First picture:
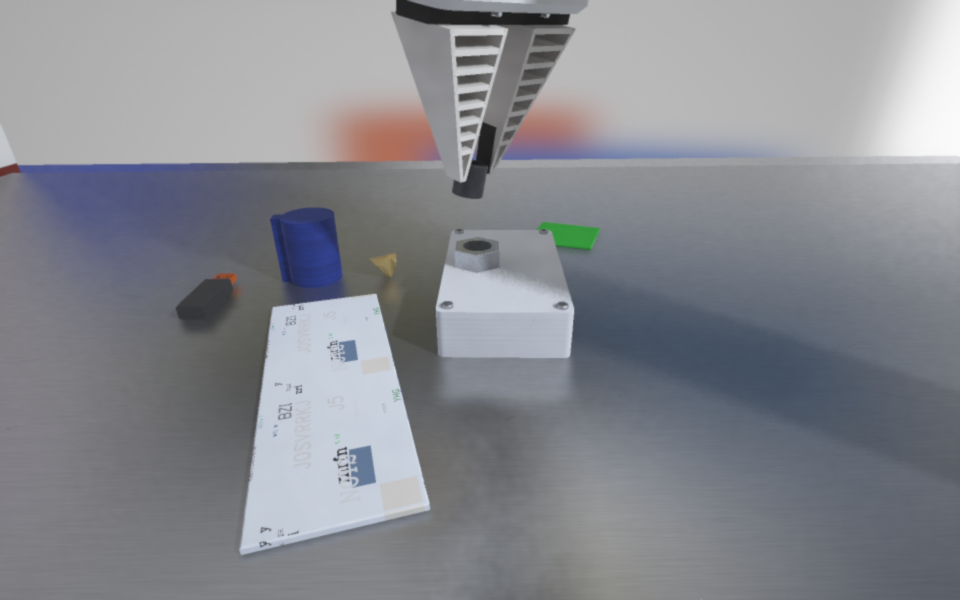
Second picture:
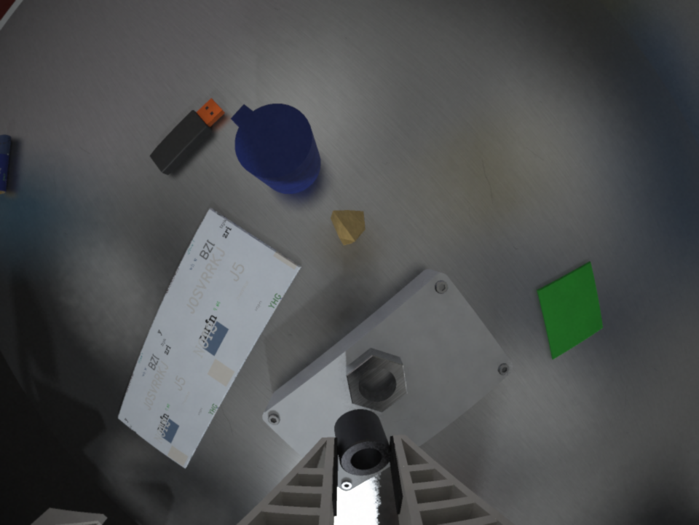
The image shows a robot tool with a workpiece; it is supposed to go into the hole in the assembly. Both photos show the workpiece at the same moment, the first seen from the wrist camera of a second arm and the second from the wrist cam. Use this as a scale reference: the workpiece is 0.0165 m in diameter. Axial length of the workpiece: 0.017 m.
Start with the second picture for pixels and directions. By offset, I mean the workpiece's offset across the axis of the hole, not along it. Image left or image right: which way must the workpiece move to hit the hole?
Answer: Image right
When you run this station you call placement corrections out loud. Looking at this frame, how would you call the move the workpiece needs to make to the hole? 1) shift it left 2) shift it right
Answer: 2
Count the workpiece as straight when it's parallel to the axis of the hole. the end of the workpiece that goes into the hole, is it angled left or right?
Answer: left
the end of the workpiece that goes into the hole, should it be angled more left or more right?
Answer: right
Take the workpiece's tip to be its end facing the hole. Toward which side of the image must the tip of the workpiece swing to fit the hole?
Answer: Right
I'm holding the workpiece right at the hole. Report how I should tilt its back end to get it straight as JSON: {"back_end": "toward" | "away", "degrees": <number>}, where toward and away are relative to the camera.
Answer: {"back_end": "toward", "degrees": 8}
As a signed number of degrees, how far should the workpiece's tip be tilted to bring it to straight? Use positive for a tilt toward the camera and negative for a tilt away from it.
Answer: -8°
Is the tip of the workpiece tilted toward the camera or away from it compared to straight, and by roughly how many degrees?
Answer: Toward the camera, 8°
